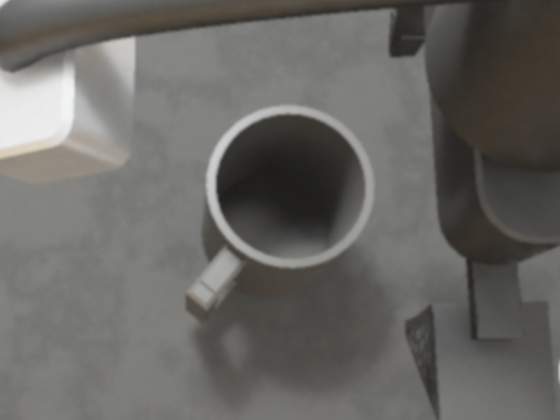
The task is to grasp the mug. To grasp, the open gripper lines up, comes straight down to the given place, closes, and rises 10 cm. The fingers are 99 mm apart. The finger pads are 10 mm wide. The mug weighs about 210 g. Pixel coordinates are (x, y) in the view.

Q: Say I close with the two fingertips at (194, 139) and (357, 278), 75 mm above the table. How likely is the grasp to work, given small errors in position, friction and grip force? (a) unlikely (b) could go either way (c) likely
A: c
